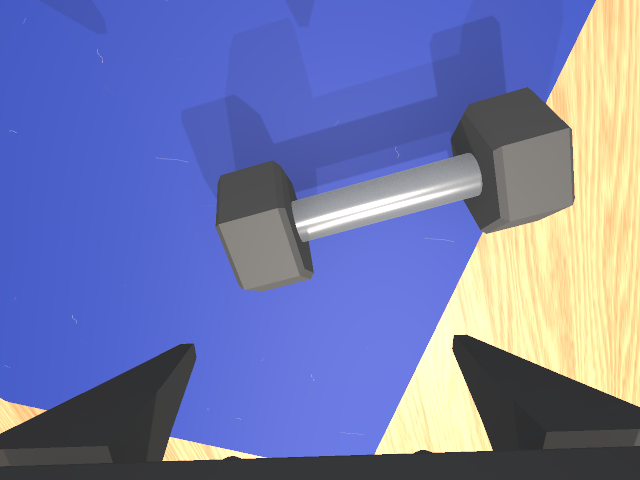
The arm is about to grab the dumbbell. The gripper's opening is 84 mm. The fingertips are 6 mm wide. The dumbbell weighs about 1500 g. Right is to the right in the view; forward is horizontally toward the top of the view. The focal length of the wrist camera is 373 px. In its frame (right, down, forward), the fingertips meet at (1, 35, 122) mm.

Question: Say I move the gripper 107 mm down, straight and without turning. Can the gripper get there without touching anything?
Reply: No.

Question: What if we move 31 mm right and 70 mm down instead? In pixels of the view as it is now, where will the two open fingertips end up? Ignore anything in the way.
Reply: (299, 262) and (467, 257)

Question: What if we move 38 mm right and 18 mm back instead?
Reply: (310, 392) and (555, 384)

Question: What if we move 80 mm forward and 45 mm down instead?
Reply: (207, 91) and (437, 83)

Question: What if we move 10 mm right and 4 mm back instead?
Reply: (225, 359) and (480, 351)

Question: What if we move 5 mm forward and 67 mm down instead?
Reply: (235, 255) and (406, 250)

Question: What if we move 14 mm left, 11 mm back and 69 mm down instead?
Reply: (210, 283) and (375, 277)

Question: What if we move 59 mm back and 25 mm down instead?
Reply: (227, 425) and (417, 419)

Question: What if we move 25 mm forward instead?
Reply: (185, 280) and (463, 271)
